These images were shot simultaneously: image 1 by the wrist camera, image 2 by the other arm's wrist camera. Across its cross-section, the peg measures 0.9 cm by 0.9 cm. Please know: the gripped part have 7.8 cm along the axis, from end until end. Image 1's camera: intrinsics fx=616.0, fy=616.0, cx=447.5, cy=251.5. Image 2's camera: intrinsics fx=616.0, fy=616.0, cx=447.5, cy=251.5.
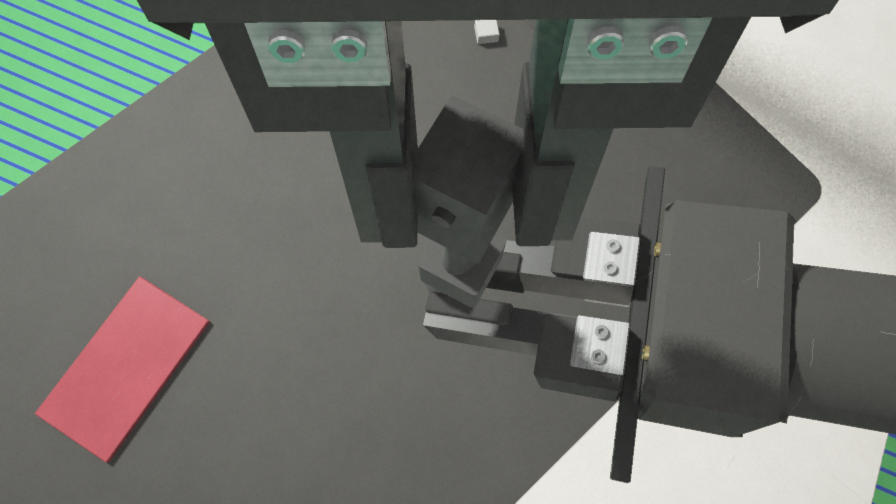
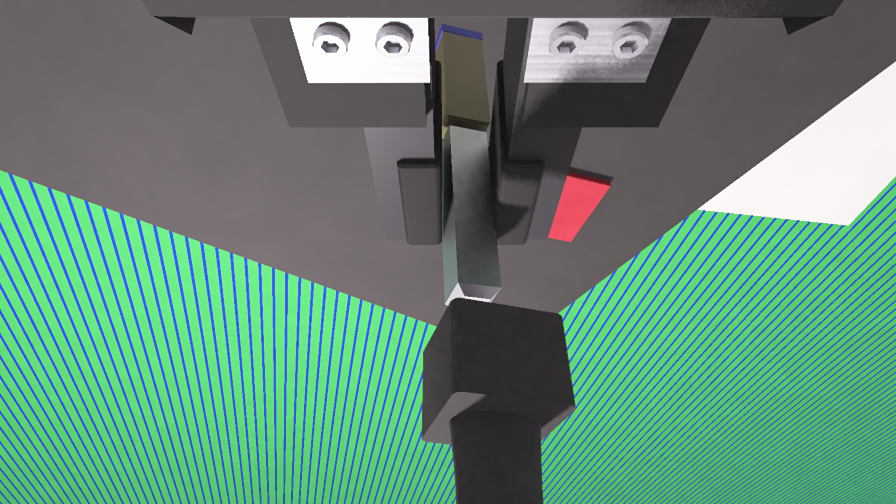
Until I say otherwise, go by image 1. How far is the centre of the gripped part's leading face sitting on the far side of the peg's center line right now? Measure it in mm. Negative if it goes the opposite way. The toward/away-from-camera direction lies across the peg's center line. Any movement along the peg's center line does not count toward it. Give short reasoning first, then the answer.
Image 1: leading end at (461, 267), peg at (436, 266)
Image 2: leading end at (489, 334), peg at (473, 304)
Let g be the gap along the axis, d the offset away from image 1's camera, and s the offset to the right in image 1
s ≈ 7.5 mm
In image 1 it looks -3.3 mm out along the axis: 0.3 g + 0.95 d - 0.06 s = -3.3
In image 2 it looks 5.4 mm out along the axis: 0.88 g + 0.21 d - 0.43 s = 5.4
Solving: g = 11.4 mm, d = -6.6 mm
Answer: -6.6

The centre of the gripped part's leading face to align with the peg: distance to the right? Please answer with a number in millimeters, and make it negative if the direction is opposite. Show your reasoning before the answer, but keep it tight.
Leading end at (461, 267), peg at (436, 266)
Gap along the axis ≈ 11.4 mm
Pushed straight on, it lands at (463, 277)
Its miss has a component of 22.6 px to the right
Scale that way ≈ 3.03 px/mm
Offset = 22.6 / 3.03 = 7.5 mm
Answer: -7.5

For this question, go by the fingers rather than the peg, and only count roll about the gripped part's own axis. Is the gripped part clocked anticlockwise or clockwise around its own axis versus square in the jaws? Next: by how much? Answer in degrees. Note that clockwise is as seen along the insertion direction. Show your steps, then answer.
Across its leading end, its midline runs from (433, 253) to (489, 282)
Square in the fingers, that would run from (429, 267) to (492, 267)
So it's rolled about 29° clockwise
Answer: Clockwise, 29°

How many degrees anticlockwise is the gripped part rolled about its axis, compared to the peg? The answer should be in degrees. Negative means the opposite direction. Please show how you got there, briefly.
Across its leading end, its midline runs from (433, 253) to (489, 282)
Matched to the peg, that would run from (433, 253) to (489, 282)
So it's rolled about 0°
Answer: 0
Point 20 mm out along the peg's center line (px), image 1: (428, 248)
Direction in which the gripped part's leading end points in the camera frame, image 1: [0.00, 0.30, 0.95]
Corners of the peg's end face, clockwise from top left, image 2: (464, 296), (490, 299), (481, 311), (456, 309)
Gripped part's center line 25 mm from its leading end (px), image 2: (498, 479)
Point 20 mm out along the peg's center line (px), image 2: (479, 401)
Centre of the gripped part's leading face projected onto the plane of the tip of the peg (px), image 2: (485, 278)

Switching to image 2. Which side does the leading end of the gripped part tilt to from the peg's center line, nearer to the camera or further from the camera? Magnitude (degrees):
Further, 5°

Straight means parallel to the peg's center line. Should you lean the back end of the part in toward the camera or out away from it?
away
